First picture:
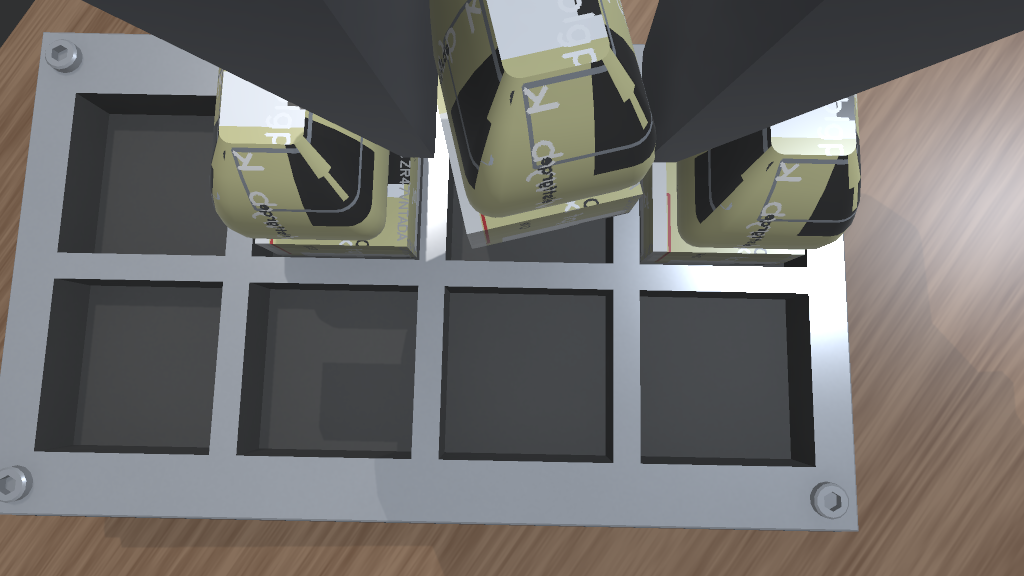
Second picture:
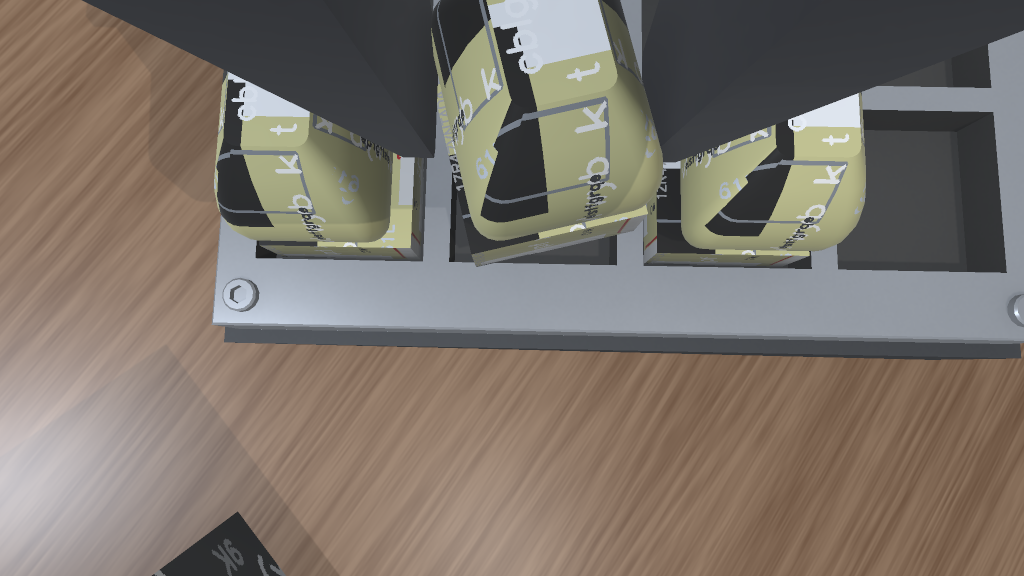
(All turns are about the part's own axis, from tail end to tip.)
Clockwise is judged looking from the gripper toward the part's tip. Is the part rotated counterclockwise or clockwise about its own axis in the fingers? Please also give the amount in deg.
counterclockwise, 14.3°

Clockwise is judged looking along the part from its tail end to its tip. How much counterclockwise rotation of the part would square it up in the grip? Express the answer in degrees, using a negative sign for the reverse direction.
-14.3

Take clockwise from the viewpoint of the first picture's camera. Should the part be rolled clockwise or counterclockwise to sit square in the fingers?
clockwise

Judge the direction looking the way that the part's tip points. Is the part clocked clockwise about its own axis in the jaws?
no
